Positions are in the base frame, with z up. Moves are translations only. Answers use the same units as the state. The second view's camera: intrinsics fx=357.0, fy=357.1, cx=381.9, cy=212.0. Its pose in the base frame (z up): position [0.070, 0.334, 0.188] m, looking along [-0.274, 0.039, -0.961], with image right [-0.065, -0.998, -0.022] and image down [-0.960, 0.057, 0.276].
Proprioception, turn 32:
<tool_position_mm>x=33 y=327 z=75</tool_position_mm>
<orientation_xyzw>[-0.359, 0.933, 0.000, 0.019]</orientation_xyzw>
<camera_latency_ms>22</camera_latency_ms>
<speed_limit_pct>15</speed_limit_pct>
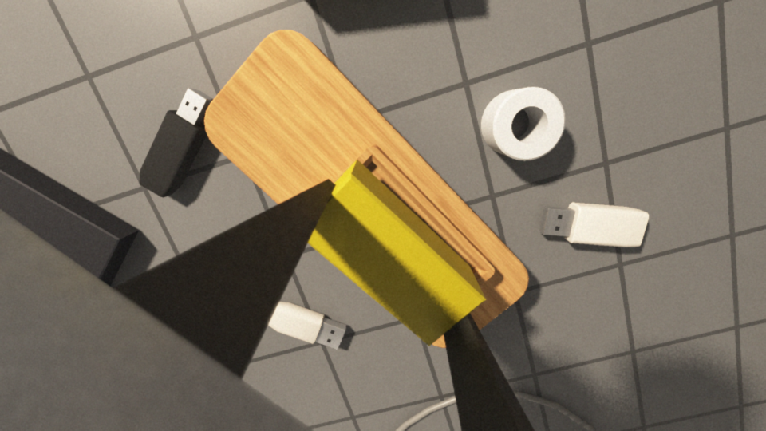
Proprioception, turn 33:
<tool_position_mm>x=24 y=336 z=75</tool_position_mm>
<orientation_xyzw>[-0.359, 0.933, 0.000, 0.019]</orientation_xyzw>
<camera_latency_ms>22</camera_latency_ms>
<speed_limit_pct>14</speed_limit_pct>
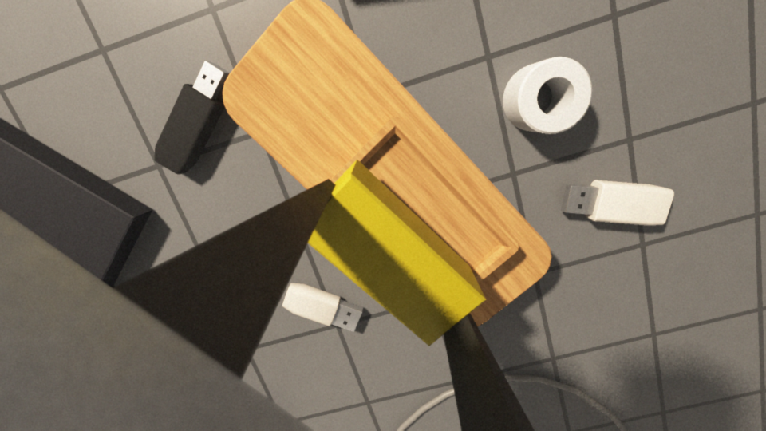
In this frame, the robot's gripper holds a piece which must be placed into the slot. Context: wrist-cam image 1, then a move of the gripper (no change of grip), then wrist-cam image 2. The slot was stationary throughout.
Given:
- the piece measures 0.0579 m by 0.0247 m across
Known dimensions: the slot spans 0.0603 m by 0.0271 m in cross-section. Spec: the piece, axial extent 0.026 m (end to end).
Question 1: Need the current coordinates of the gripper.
x=24 y=336 z=75
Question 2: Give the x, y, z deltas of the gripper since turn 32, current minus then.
x=-9 y=9 z=0
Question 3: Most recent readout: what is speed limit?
14%
